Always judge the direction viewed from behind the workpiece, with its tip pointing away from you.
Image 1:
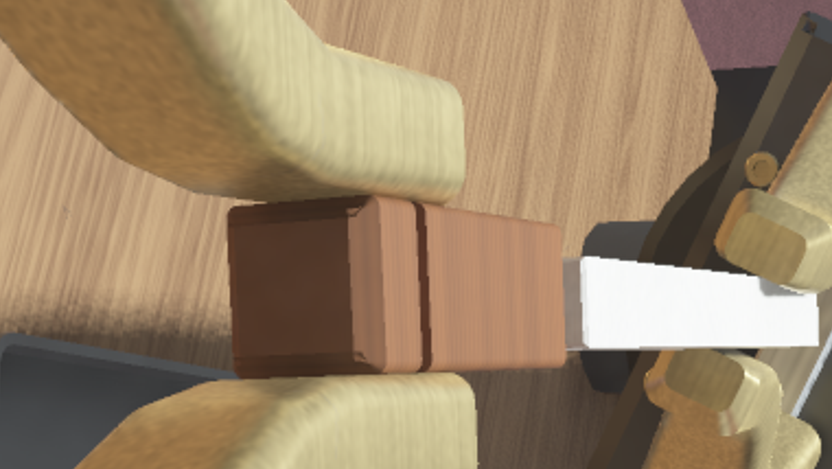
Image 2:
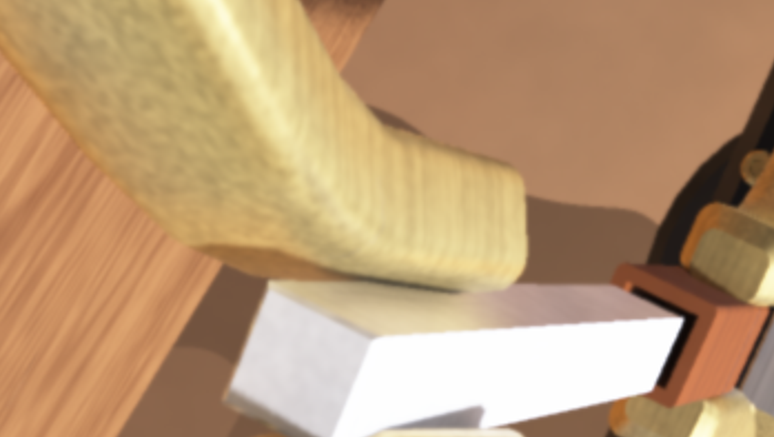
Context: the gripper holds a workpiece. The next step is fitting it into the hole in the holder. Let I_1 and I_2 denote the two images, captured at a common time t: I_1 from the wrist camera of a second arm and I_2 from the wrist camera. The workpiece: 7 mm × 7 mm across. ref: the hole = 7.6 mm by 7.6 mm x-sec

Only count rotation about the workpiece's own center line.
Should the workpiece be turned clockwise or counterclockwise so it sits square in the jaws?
counterclockwise

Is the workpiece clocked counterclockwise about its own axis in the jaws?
no
